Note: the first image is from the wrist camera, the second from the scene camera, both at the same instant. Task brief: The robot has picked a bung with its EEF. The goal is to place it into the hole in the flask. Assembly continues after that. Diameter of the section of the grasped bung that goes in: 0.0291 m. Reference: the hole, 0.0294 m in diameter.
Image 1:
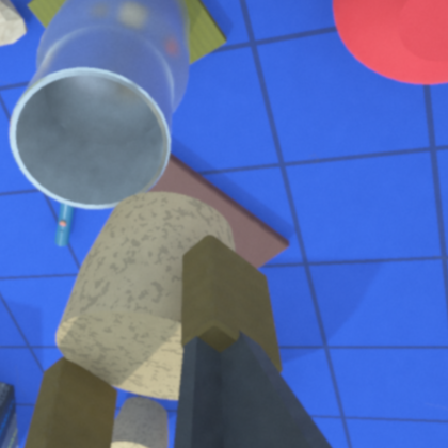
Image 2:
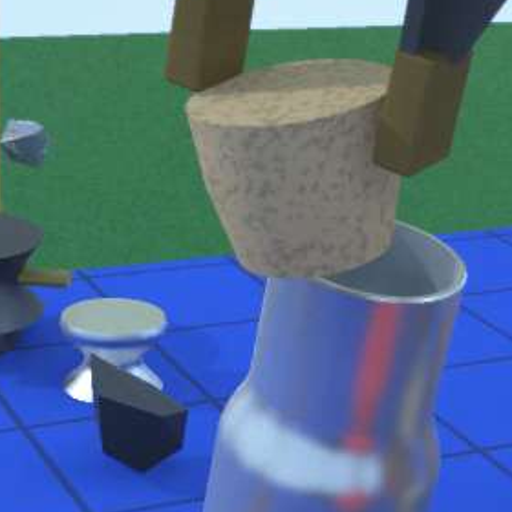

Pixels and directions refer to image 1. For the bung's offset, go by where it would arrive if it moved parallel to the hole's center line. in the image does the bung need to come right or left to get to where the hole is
left

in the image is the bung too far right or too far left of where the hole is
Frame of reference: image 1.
too far right

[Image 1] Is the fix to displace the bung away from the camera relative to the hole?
No

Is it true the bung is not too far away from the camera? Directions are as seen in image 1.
No

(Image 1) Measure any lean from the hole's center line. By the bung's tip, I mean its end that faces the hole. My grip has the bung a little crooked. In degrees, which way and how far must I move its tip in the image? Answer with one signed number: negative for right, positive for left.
3.6°

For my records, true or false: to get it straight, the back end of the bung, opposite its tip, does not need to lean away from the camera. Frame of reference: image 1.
True
